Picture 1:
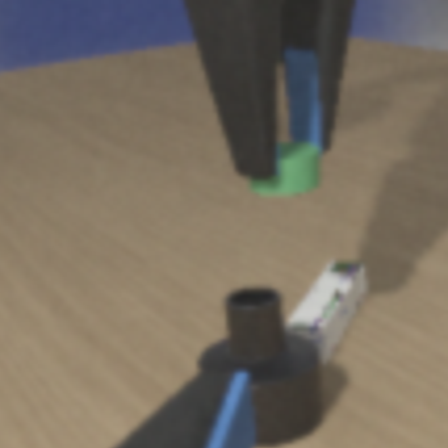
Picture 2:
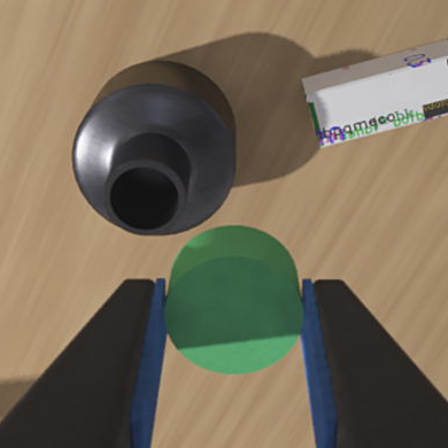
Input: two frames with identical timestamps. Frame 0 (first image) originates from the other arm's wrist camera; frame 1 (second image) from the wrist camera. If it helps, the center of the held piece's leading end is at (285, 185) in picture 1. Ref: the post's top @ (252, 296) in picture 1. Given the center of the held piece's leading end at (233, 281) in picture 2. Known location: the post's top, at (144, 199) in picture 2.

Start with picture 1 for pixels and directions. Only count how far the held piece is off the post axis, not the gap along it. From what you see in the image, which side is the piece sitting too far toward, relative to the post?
The right

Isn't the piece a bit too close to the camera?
No

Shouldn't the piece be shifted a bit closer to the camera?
Yes
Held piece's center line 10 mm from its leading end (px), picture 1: (283, 155)
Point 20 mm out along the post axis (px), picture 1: (247, 238)
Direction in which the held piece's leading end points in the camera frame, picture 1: [0.01, 0.95, 0.32]
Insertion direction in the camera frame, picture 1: [0.01, 0.95, 0.32]
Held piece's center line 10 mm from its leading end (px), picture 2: (233, 311)
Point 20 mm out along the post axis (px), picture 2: (132, 241)
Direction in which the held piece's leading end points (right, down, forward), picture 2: [0.00, -0.38, 0.93]
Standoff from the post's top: 32.0 mm
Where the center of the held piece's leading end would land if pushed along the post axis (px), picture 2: (234, 207)
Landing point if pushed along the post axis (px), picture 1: (291, 276)

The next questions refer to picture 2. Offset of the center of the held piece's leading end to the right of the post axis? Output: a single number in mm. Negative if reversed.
20.3

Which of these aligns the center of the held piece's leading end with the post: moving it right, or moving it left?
Left
